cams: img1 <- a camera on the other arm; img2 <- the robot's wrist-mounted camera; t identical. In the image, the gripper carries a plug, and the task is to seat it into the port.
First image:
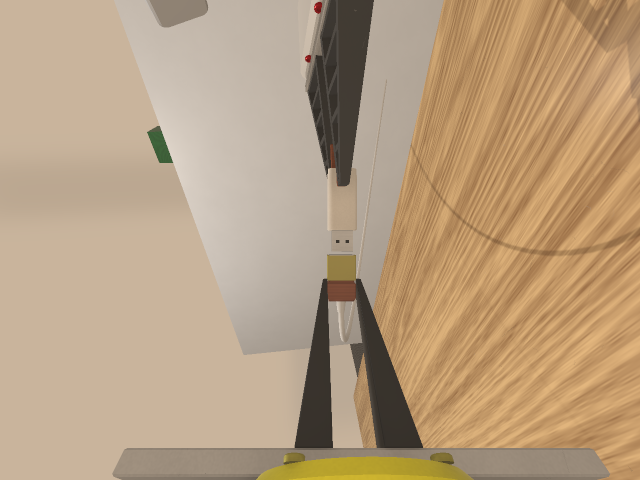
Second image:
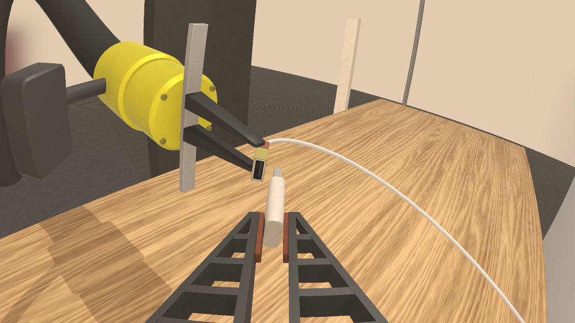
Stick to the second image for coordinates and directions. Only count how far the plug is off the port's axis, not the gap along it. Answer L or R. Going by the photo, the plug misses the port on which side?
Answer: R
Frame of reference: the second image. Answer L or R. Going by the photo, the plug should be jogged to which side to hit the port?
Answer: L
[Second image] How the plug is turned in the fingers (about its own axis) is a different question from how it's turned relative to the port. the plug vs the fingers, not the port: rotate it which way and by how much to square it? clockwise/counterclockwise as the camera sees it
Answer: counterclockwise, 10°
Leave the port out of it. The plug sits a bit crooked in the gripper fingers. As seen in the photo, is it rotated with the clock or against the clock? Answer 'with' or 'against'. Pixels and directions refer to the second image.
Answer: with
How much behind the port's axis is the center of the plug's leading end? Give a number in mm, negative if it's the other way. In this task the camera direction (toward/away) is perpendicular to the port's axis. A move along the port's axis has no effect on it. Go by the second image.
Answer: +2.2
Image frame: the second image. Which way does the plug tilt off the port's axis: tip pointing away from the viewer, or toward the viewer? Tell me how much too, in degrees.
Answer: 0°
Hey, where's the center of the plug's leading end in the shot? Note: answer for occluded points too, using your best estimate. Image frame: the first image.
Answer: (342, 251)
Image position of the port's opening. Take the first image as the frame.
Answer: (340, 254)
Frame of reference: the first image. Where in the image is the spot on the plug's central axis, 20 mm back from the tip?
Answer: (342, 216)
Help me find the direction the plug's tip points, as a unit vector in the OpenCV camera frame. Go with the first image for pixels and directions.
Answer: [0.00, 1.00, -0.01]
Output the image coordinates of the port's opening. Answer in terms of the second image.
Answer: (258, 170)
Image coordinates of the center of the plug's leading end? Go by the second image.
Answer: (276, 177)
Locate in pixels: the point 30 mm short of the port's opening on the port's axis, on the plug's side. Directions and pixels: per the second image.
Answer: (253, 202)
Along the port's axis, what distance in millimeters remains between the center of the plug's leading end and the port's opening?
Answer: 1.4 mm
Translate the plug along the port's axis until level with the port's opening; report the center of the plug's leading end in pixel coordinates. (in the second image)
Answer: (276, 175)
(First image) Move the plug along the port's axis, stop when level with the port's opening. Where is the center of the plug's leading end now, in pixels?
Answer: (342, 253)
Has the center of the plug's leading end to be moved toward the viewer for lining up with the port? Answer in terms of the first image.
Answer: Yes
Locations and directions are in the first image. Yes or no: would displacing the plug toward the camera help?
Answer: Yes
